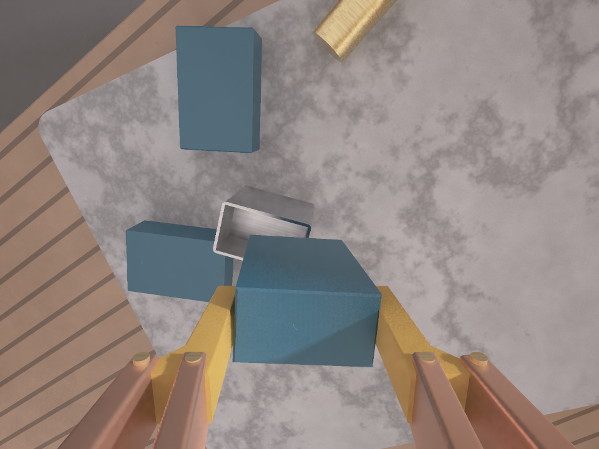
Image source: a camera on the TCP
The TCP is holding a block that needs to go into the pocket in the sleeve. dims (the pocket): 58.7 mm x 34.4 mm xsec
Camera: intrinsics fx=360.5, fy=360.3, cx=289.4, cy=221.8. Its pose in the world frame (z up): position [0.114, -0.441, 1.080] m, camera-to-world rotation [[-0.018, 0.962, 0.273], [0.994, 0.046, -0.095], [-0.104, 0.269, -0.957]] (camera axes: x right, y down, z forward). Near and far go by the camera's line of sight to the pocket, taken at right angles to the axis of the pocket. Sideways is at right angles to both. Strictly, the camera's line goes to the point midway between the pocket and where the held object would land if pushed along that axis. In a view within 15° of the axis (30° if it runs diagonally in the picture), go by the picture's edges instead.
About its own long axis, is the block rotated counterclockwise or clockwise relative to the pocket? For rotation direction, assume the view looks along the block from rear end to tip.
counterclockwise

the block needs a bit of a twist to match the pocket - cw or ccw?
cw

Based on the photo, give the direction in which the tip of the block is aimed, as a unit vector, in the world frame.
[0.07, -0.15, -0.99]

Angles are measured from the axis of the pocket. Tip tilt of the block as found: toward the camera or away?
As found, the tip is tilted 6.9° away from the camera.

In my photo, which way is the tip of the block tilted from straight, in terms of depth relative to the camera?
Away from the camera

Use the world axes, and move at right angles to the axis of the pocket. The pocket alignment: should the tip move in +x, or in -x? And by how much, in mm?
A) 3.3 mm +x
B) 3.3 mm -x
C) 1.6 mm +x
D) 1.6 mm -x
B

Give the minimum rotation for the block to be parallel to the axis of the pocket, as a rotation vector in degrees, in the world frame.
[8, 4, 0]

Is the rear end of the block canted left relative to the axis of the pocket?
no

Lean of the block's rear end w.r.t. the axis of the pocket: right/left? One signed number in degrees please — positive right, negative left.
6.4

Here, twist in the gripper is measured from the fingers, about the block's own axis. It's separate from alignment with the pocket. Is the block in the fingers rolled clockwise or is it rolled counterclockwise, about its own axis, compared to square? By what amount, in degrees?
clockwise, 4.0 degrees
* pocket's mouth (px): (260, 239)
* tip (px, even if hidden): (294, 261)
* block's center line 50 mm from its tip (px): (300, 293)
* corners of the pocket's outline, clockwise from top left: (225, 204), (308, 227), (295, 272), (215, 250)
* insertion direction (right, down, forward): [0.10, -0.27, 0.96]
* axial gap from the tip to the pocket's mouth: 29.2 mm
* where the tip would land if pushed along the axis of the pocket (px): (298, 245)
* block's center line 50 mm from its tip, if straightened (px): (284, 300)
